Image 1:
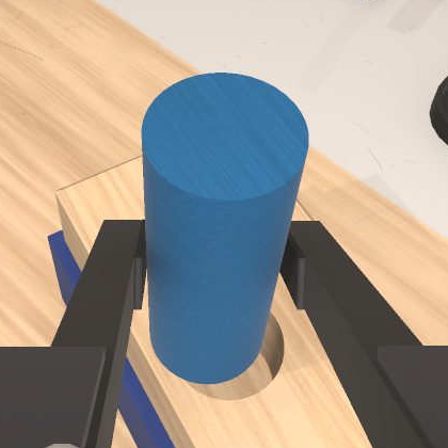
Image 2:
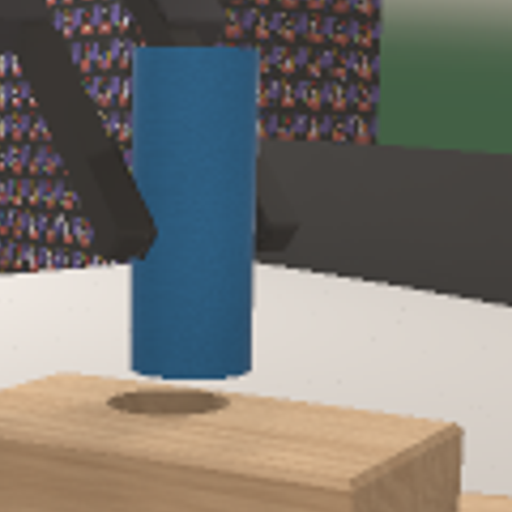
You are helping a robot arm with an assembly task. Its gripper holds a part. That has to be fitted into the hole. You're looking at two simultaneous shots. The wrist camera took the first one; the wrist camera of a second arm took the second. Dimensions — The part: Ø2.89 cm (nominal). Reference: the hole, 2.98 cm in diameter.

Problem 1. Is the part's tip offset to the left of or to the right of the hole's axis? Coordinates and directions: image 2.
Right

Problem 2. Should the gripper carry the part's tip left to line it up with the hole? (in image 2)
Yes

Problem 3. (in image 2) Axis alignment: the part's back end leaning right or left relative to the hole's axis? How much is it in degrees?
0.3 deg right

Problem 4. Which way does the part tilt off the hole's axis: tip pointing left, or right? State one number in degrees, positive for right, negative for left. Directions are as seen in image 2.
-0.3

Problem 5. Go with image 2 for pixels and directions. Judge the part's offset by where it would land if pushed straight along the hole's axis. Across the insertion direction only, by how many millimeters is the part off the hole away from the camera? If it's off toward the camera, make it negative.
+2 mm
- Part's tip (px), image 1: (206, 328)
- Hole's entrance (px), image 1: (227, 343)
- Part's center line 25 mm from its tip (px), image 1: (211, 278)
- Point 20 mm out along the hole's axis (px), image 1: (232, 308)
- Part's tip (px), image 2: (190, 368)
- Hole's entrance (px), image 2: (168, 402)
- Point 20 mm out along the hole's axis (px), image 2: (168, 319)
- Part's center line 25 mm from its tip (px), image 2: (192, 264)
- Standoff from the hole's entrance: 8 mm
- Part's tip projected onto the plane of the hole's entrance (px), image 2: (190, 400)
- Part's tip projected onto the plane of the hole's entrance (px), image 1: (205, 341)

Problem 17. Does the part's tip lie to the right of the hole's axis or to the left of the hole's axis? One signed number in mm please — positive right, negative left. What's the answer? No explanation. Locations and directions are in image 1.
-6
